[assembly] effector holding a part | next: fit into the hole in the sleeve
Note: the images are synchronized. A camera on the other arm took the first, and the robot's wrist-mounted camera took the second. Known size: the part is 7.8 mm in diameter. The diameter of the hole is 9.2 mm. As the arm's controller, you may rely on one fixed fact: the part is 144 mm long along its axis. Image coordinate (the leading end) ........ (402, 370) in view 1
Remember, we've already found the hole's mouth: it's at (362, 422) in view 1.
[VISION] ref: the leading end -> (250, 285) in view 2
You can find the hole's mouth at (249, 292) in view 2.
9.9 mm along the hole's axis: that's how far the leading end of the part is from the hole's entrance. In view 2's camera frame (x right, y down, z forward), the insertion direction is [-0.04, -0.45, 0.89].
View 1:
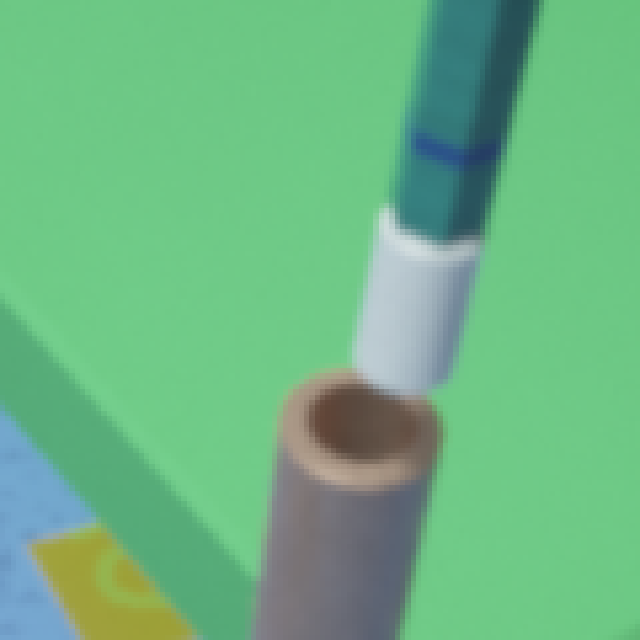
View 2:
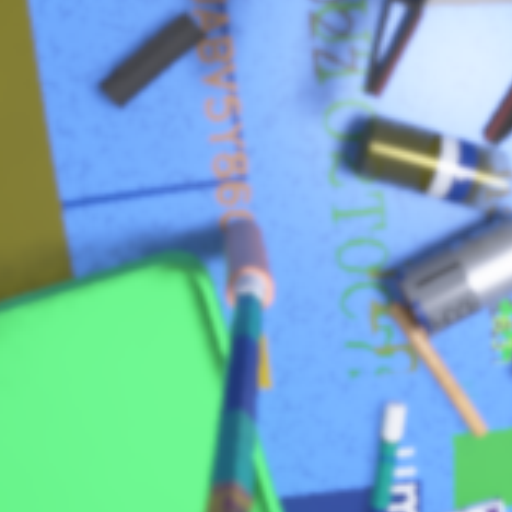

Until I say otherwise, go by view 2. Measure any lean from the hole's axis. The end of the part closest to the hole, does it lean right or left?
It leans right.
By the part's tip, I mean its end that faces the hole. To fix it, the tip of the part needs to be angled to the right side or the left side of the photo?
It needs to be angled to the left side.
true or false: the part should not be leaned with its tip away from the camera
false
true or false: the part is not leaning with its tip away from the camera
true
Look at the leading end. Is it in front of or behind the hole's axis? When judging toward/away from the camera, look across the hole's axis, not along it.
in front
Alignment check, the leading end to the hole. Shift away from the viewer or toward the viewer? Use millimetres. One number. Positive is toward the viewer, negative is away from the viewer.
-4.4
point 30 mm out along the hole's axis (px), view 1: (414, 120)
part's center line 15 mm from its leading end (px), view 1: (438, 208)
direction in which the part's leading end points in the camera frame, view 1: [-0.09, 0.67, 0.74]
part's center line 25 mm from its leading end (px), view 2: (246, 319)
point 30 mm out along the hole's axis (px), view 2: (253, 325)
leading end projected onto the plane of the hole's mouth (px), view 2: (249, 276)
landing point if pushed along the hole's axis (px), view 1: (385, 460)
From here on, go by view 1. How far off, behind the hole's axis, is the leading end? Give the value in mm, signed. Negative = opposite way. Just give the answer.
-3.8
